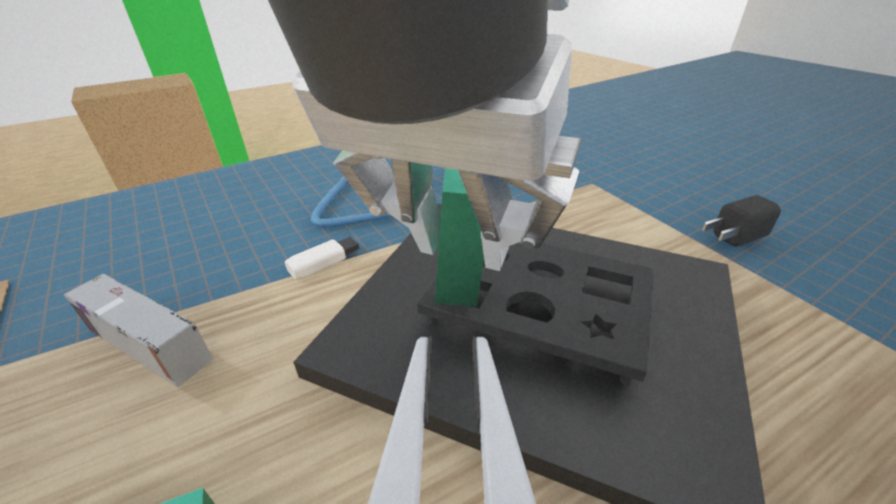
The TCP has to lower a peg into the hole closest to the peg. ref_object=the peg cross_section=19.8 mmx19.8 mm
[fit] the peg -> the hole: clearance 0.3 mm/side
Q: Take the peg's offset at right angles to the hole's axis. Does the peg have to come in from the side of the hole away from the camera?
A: No
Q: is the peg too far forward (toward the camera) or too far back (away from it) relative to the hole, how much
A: too far forward, 8 mm
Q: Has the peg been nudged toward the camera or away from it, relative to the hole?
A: Toward it
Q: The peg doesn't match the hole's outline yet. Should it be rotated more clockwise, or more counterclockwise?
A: It should be rotated more clockwise.
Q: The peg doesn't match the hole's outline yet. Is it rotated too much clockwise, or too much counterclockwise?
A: It's rotated too much counterclockwise.
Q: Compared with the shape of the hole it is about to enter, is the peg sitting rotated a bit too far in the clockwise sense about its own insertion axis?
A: No
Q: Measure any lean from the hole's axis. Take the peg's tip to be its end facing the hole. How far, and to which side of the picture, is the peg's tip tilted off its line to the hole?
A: 4.8° to the left
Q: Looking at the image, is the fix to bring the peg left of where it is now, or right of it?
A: The fix is to bring it right.
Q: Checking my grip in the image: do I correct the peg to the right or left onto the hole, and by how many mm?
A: Right, 6 mm
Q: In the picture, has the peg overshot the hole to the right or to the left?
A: It has overshot to the left.
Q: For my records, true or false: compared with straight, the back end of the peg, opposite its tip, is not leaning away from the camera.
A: True
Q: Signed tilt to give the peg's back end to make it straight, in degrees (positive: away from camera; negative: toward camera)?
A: +1.6°
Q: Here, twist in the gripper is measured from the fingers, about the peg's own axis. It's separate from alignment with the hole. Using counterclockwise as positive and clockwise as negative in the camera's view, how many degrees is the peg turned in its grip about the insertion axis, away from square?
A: +20.9°
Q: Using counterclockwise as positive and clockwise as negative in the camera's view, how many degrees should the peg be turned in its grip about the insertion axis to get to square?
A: -20.9°
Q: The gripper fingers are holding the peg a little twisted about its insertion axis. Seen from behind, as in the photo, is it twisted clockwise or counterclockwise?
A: Counterclockwise
